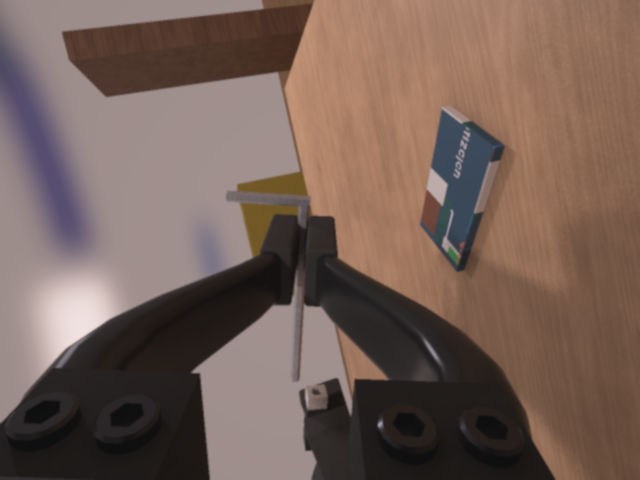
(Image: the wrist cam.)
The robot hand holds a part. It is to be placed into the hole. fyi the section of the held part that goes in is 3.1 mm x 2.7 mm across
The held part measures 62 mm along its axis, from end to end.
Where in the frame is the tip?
(294, 379)
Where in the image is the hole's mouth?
(316, 391)
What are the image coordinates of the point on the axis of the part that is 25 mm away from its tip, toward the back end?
(298, 313)
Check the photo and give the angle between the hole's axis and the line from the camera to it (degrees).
48.5
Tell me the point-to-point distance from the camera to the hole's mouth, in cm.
14.1 cm
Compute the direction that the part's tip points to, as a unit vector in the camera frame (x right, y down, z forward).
[-0.07, 0.94, 0.35]
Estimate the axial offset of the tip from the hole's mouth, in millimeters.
6
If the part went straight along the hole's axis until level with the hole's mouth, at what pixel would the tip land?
(294, 394)
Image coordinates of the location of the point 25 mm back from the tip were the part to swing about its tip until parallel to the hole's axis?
(297, 313)
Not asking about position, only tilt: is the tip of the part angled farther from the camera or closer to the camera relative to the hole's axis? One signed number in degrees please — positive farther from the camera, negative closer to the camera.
0.2
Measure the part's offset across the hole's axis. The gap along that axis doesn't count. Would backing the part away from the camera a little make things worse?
No
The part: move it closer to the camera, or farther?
Farther
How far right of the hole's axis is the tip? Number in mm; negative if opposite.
-7
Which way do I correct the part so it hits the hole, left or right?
right
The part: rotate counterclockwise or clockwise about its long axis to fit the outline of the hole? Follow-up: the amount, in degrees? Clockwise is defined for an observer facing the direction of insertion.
Hard to tell from this view: somewhere between 22.0° clockwise and 14.0° counterclockwise. I'd look again from closer, or from another side.
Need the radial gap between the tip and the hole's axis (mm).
8
